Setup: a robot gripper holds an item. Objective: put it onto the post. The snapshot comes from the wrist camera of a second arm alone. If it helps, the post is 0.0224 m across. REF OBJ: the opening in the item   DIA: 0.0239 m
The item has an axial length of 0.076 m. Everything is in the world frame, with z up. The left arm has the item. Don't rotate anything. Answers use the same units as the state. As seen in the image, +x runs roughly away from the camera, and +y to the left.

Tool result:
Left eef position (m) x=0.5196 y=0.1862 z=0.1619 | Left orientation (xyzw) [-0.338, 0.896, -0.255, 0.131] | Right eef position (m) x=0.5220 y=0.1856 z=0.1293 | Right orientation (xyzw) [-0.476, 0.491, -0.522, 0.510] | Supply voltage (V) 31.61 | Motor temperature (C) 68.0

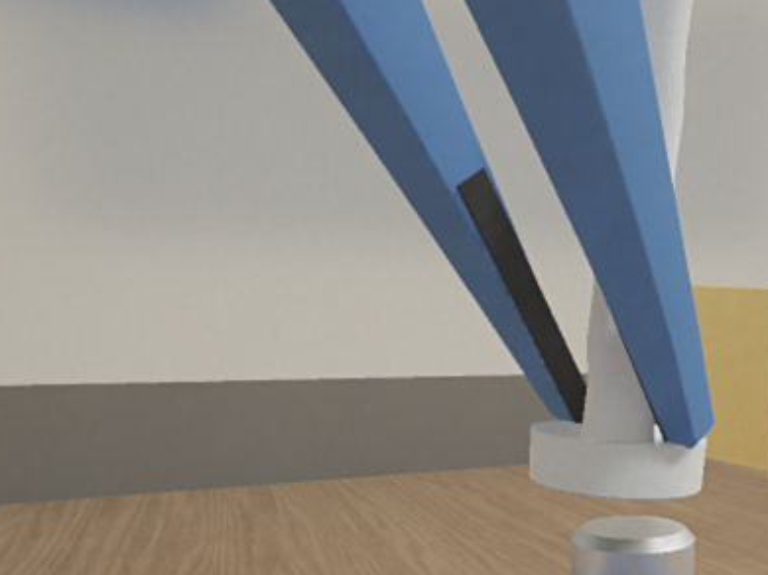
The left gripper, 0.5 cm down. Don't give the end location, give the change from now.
x=0.0000 y=0.0000 z=-0.0050
